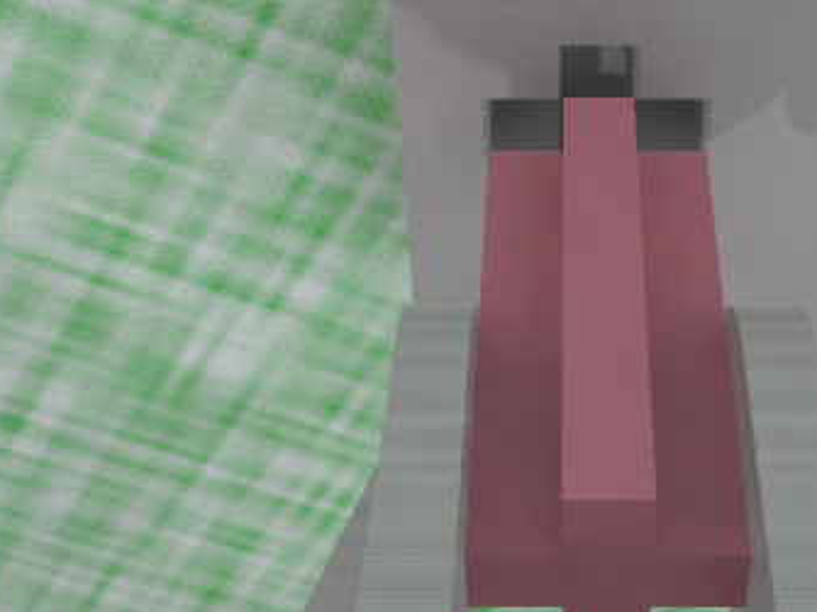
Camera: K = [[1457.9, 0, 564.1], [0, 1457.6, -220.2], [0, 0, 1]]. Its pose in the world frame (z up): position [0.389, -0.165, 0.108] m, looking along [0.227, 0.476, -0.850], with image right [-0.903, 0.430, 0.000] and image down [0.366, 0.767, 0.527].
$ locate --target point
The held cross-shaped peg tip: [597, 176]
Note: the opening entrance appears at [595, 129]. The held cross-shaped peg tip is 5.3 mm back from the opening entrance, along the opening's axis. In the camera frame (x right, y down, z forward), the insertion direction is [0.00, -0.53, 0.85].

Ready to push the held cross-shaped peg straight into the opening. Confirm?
Yes. It's lined up and straight, so push it straight in.

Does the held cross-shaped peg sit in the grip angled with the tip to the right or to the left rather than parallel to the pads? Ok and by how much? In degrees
0 degrees

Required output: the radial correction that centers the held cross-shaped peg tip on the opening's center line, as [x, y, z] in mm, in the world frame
[0.0, 0.0, 0.0]

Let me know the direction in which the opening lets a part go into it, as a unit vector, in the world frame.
[0.00, 0.00, -1.00]

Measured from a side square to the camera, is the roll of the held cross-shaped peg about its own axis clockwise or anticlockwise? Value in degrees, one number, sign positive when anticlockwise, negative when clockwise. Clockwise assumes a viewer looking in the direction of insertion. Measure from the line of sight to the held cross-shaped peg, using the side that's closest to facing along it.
-2
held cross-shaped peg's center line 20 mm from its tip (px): [602, 394]
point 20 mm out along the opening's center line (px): [600, 330]
